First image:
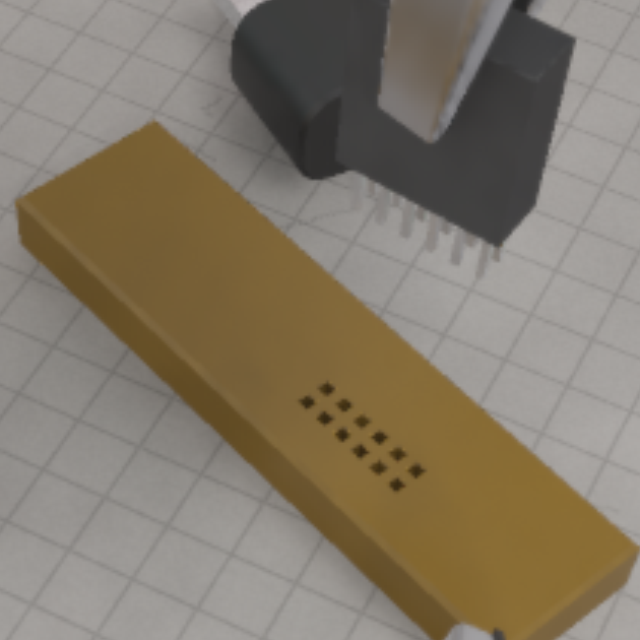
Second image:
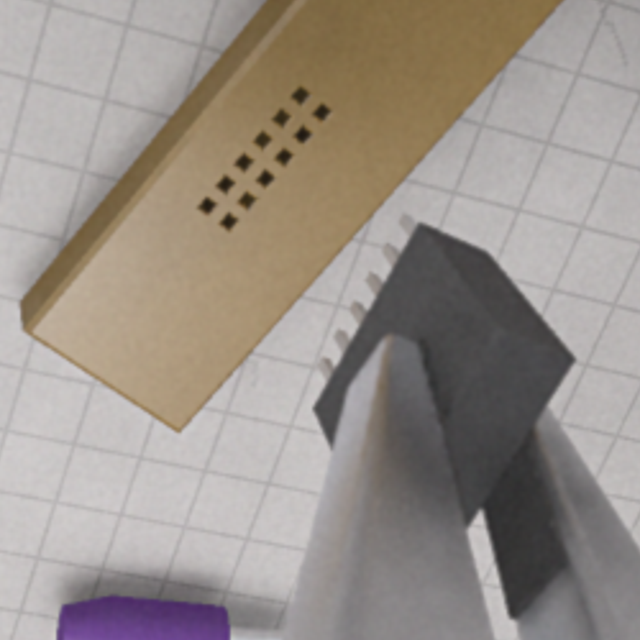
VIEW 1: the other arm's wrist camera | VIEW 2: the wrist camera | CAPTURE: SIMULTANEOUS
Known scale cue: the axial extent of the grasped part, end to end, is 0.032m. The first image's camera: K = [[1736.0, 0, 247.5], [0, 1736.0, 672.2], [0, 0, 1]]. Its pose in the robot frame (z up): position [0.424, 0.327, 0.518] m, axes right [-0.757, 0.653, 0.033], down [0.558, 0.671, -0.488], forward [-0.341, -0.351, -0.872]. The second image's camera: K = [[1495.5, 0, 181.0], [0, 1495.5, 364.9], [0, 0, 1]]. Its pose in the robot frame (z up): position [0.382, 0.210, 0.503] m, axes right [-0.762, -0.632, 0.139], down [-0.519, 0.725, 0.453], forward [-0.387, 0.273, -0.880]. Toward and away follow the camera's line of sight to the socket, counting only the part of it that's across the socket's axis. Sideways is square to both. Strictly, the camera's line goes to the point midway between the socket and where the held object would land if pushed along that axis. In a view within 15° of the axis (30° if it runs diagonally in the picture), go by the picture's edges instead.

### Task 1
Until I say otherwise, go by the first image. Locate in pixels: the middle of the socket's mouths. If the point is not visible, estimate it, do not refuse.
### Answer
(361, 435)
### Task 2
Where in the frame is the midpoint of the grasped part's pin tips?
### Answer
(426, 232)
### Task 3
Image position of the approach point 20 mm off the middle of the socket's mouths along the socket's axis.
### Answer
(375, 335)
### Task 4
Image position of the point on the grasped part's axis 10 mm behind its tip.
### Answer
(436, 170)
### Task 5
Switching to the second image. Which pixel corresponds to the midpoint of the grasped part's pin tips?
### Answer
(378, 297)
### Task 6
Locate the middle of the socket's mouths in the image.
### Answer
(264, 160)
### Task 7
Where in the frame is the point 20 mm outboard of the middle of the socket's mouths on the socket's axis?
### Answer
(298, 220)
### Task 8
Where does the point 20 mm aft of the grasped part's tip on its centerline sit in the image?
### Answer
(433, 387)
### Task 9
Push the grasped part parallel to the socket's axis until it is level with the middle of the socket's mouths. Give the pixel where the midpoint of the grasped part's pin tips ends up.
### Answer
(310, 188)
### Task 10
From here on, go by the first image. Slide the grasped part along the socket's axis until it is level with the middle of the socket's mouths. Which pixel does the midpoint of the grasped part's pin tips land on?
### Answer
(396, 405)
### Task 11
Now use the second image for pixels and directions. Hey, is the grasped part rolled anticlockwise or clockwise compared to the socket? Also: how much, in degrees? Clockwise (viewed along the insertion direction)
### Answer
Anticlockwise, 14°
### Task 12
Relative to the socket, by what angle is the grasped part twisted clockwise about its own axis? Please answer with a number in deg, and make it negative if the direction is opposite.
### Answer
-14
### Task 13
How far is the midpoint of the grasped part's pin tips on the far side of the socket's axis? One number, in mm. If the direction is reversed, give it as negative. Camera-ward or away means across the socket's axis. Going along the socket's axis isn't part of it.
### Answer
+6.4
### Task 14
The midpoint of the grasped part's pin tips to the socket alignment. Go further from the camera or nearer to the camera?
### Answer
Nearer
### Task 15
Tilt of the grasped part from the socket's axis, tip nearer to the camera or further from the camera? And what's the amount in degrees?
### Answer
0°
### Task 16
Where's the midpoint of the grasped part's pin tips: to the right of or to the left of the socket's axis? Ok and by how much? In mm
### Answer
Right, 3.1 mm
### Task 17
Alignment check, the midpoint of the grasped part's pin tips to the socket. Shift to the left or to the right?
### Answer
Left
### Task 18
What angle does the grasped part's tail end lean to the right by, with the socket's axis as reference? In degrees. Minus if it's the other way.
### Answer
0
